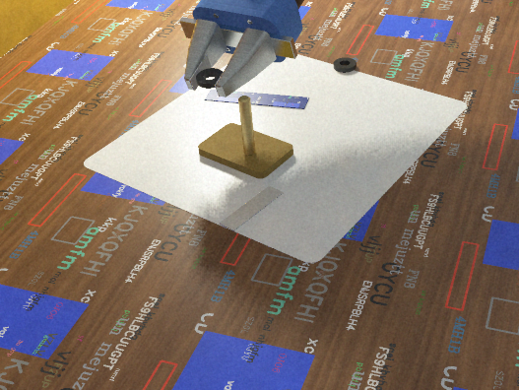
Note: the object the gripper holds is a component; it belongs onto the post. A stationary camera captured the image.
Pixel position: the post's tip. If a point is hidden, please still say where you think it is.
(244, 97)
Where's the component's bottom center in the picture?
(210, 80)
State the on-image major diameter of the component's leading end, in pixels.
28 px
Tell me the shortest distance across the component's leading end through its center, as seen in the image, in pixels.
15 px
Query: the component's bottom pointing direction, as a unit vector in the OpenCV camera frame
[0.06, 0.77, 0.63]
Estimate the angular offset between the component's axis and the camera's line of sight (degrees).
57 degrees
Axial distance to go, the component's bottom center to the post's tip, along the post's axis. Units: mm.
9.4 mm
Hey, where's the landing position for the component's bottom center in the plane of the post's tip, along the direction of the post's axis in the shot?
(212, 90)
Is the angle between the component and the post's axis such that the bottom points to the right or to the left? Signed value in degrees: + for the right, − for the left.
2
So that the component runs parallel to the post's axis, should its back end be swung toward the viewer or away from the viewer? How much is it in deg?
away, 4 degrees
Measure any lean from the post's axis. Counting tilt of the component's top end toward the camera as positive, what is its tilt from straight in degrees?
4°
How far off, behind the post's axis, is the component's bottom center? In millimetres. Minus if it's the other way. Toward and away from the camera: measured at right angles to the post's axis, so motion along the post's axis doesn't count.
18.2
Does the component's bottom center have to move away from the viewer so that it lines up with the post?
no
